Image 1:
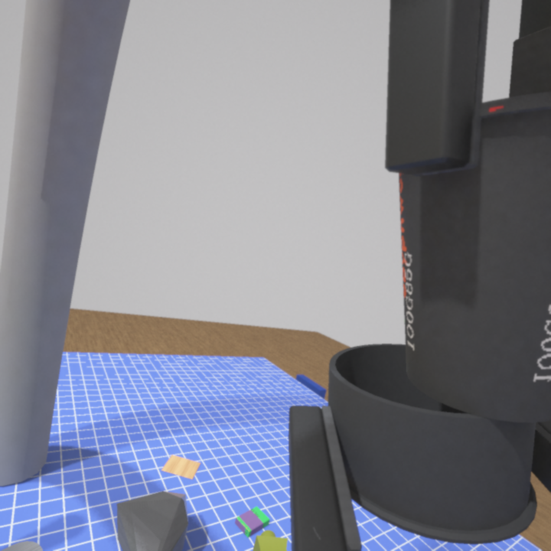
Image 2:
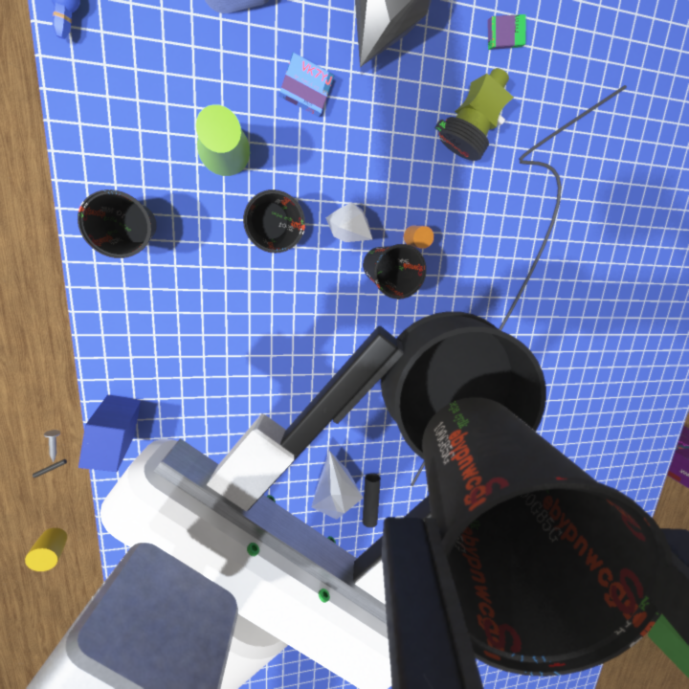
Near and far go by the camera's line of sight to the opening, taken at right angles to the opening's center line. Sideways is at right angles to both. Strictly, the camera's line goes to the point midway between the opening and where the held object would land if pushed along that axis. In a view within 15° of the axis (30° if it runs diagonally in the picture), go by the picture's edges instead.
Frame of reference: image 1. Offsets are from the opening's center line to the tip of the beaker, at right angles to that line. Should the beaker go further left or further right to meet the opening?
left
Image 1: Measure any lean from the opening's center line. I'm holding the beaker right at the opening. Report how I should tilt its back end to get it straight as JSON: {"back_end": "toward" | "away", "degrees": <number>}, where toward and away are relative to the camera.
{"back_end": "away", "degrees": 4.2}
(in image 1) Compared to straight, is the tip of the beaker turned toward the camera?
No
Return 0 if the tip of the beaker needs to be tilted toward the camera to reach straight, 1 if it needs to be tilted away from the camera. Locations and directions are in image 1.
0
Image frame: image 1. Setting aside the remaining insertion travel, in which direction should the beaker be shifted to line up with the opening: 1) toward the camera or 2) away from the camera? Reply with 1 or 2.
2
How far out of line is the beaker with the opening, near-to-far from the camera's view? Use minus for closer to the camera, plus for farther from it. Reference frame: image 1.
-4.5 mm
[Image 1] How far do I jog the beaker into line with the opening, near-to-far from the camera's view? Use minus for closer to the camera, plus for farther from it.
+4.5 mm
